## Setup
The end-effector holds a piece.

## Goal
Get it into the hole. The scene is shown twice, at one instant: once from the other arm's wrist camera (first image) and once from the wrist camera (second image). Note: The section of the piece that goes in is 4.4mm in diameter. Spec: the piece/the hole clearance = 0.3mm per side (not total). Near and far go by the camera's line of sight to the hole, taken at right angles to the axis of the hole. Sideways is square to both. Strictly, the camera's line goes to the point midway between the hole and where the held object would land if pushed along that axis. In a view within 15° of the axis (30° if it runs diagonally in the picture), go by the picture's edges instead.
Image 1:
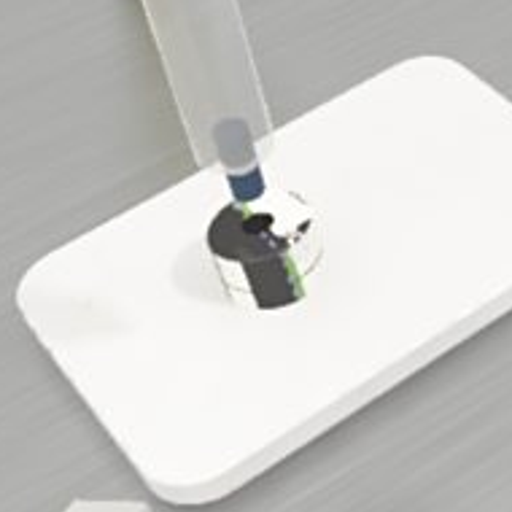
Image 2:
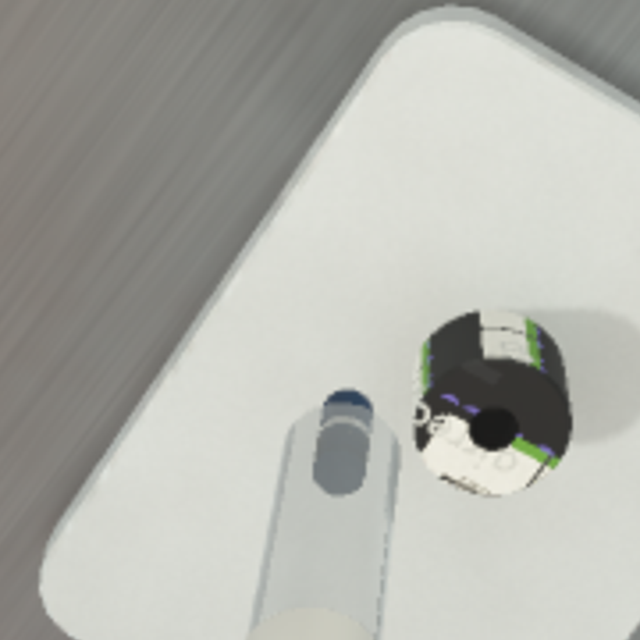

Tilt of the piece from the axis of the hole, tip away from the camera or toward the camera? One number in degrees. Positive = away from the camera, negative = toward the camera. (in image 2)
+1
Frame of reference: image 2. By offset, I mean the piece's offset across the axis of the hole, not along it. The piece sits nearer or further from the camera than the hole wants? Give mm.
Nearer, 15.2 mm.
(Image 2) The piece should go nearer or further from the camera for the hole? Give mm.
Further, 15.2 mm.
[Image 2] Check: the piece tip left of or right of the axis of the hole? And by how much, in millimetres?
Left, 13.1 mm
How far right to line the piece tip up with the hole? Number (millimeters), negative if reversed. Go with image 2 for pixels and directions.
+13.1
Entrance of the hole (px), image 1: (258, 222)
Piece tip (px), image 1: (249, 191)
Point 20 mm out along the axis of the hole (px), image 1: (219, 118)
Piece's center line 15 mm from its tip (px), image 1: (221, 102)
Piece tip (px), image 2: (348, 410)
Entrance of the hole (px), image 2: (493, 429)
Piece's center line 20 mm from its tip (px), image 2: (330, 533)
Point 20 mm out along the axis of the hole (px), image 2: (502, 539)
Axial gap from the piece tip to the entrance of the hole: 22.4 mm
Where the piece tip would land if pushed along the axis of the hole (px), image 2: (351, 294)
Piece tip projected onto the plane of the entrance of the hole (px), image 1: (293, 311)
